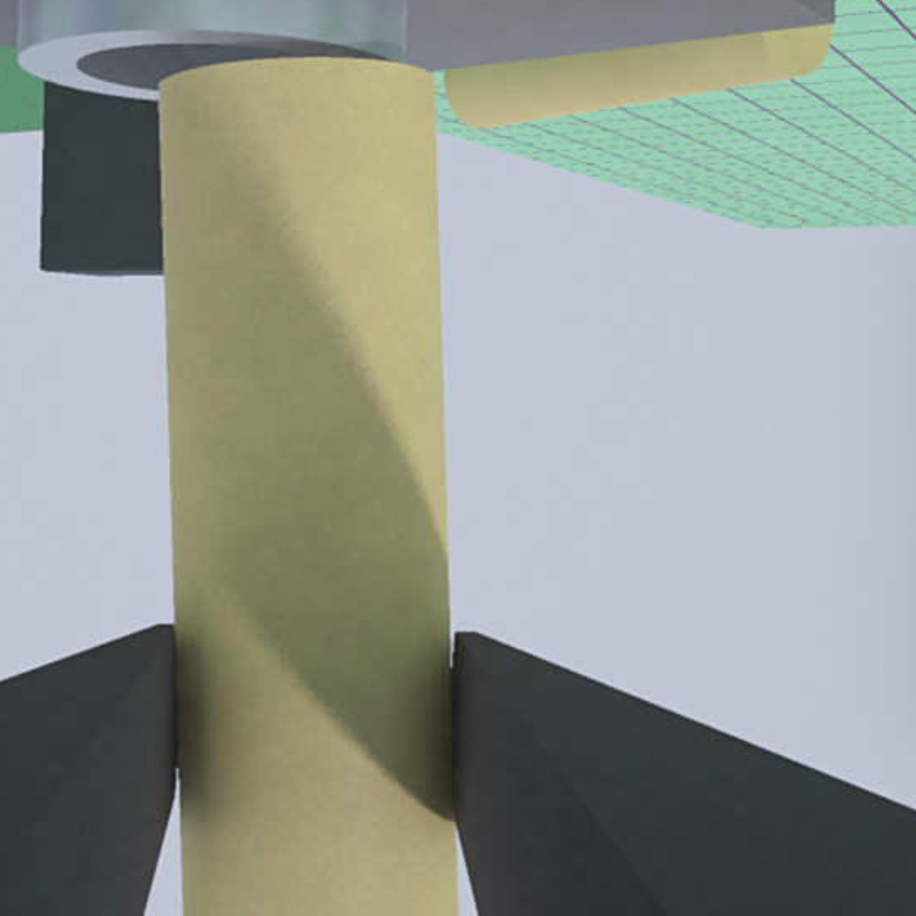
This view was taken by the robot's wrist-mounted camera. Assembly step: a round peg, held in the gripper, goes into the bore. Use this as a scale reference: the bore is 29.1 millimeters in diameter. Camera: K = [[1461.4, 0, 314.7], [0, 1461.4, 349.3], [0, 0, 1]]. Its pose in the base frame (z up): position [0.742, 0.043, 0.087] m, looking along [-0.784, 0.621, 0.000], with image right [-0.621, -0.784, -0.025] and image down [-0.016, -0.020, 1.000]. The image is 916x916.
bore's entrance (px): [213, 72]
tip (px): [296, 85]
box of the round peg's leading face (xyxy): [159, 57, 434, 108]
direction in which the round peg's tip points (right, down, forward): [-0.03, -1.00, 0.00]
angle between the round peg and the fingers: 90 degrees
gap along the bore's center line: 1.9 mm
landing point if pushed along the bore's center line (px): [297, 66]
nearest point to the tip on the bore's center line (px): [212, 90]
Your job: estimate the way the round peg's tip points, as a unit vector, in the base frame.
[0.03, 0.04, -1.00]
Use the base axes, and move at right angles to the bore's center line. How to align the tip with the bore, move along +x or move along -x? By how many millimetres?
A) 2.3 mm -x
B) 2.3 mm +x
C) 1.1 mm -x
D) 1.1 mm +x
B
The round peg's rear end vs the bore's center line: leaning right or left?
right
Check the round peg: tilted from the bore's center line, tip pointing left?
yes
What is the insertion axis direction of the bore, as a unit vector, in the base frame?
[0.00, 0.00, -1.00]
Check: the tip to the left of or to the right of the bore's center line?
right
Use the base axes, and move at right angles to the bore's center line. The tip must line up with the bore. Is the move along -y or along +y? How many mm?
+y, 9.7 mm
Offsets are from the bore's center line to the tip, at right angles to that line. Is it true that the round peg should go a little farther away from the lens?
Yes
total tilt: 3 degrees
